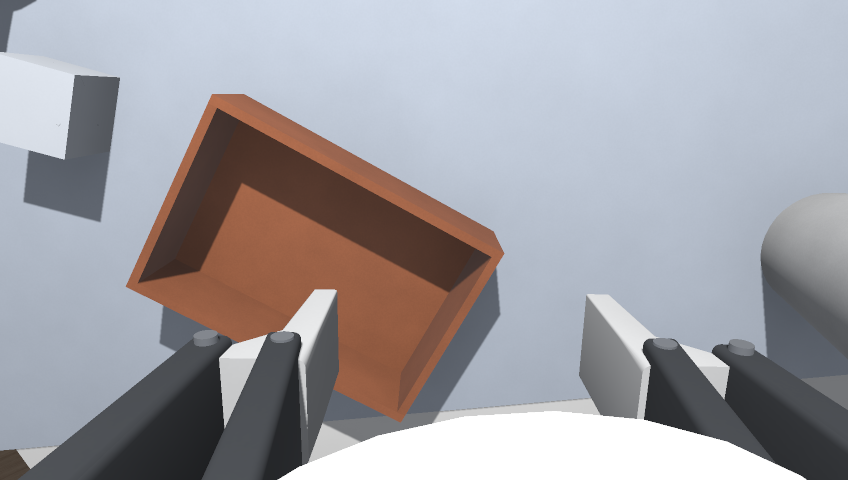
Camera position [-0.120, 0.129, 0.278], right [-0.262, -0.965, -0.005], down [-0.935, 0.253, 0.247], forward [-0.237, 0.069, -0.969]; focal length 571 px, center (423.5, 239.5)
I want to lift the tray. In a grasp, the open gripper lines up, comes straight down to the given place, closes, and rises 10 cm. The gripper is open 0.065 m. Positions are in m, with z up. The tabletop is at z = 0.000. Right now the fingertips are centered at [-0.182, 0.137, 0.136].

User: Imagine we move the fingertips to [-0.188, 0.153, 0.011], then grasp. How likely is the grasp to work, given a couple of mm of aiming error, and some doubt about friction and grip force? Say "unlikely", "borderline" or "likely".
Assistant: unlikely

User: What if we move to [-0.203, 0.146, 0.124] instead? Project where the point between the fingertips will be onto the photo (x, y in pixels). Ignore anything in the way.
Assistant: [445, 387]

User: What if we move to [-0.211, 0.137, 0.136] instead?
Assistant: [486, 428]
